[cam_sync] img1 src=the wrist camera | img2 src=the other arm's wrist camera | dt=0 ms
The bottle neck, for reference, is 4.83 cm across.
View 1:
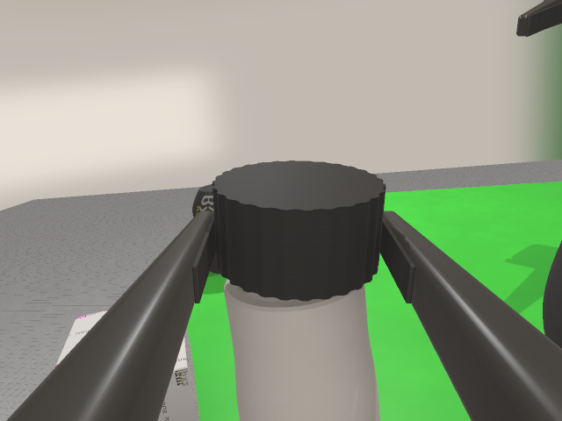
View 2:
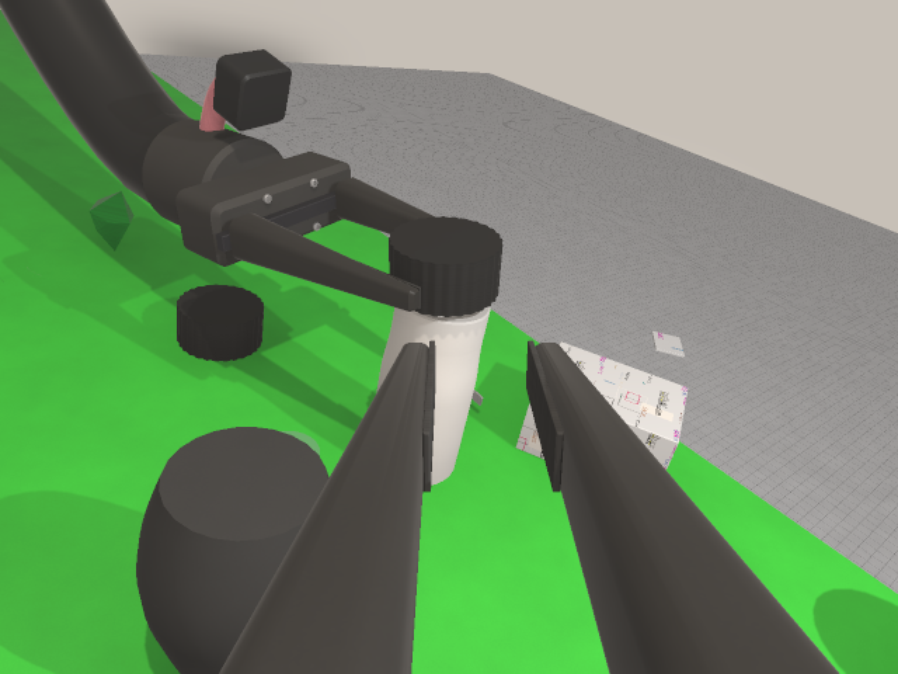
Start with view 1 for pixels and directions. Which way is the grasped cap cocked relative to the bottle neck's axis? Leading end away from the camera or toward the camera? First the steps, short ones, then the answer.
Leading end at (296, 257)
20 mm back along its center line: (297, 202)
If it were straight, that would be at (290, 201)
The difference has a component of 1.4 px toward the camera
At about 0.73 px/mm, that's 1.4 / 0.73 = 1.9 mm
Its top leans asin(1.9 / 20) = 5° that way, so its leading end points away from the camera
So: away
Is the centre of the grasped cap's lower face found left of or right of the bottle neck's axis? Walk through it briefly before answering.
Leading end at (296, 257), bottle neck at (292, 274)
Gap along the axis ≈ 6.2 mm
Pushed straight on, it lands at (298, 274)
Its miss has a component of 6.1 px right
Scale that way ≈ 2.89 px/mm
Offset = 6.1 / 2.89 = 2.1 mm
So: right
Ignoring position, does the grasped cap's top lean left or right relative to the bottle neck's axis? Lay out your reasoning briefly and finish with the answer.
Leading end at (296, 257)
20 mm back along its center line: (297, 202)
If it were straight, that would be at (290, 201)
The difference has a component of 7.3 px right
At about 3.05 px/mm, that's 7.3 / 3.05 = 2.4 mm
Its top leans asin(2.4 / 20) = 7° that way, so its leading end points left
So: right
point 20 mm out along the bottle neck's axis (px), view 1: (286, 219)
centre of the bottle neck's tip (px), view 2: (444, 298)
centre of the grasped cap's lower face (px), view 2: (444, 289)
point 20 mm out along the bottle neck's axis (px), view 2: (451, 263)
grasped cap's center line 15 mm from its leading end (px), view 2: (445, 262)
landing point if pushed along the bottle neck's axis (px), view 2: (441, 299)
